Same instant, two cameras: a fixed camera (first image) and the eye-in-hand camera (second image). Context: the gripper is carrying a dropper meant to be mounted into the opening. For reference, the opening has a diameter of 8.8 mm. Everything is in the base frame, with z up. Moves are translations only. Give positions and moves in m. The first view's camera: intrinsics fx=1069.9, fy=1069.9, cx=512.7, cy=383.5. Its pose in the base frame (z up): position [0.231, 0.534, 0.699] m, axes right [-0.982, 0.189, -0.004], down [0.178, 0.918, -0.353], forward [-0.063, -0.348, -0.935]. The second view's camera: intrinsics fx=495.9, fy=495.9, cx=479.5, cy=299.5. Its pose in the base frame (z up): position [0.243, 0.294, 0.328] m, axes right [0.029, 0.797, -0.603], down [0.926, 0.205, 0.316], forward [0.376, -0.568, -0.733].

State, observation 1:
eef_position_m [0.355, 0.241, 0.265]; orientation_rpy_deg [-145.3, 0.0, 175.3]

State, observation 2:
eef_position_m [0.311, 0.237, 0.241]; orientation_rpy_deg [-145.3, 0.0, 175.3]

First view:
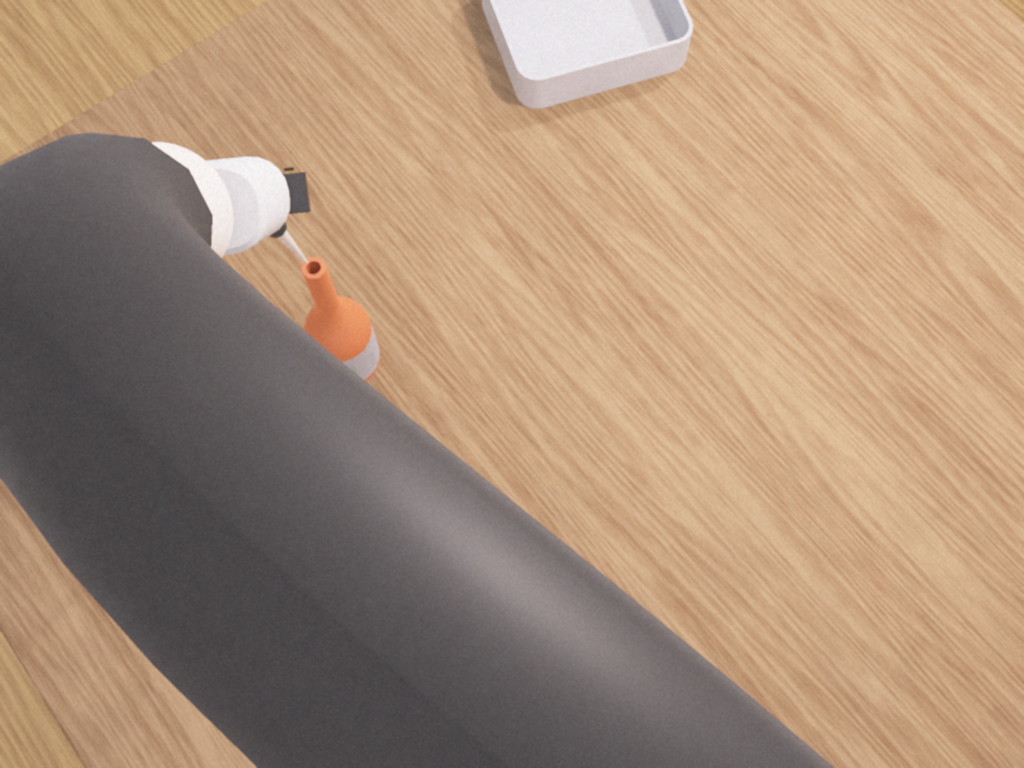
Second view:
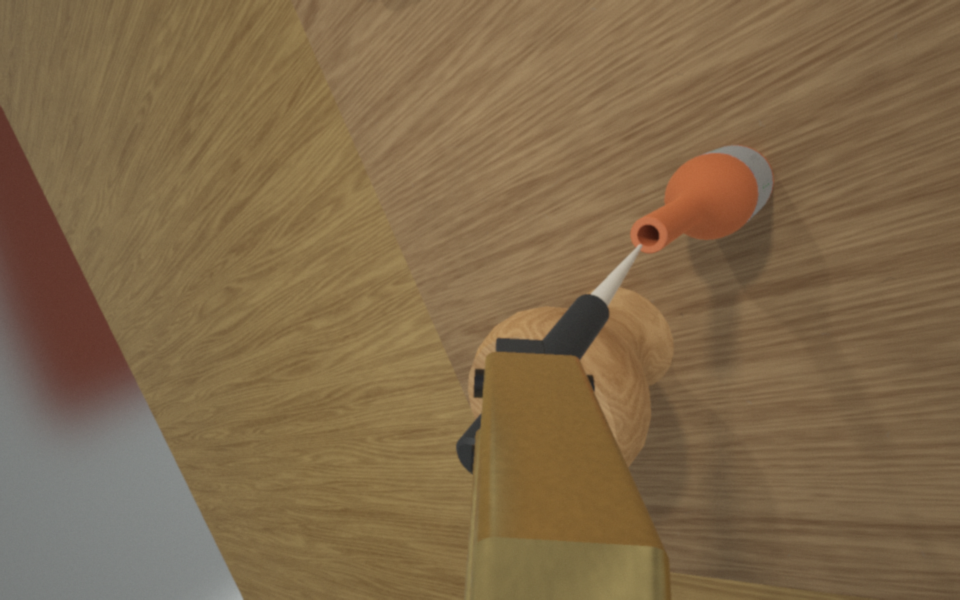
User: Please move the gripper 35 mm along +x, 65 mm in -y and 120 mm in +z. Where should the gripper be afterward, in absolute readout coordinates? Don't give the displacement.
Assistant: [0.346, 0.172, 0.361]

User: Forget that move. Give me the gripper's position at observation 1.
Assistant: [0.355, 0.241, 0.265]

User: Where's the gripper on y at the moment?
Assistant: 0.237 m
